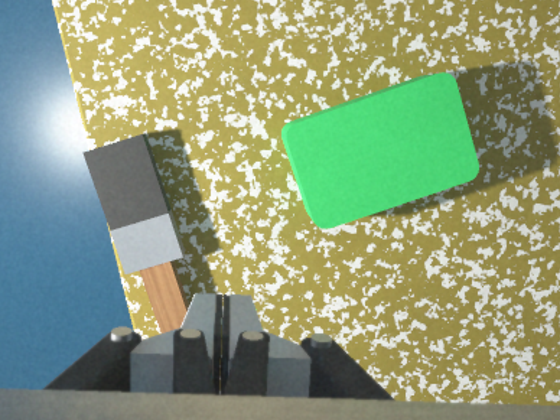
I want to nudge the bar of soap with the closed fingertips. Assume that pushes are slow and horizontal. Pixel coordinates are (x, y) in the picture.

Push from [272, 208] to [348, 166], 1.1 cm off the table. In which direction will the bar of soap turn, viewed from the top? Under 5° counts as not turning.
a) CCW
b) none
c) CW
b
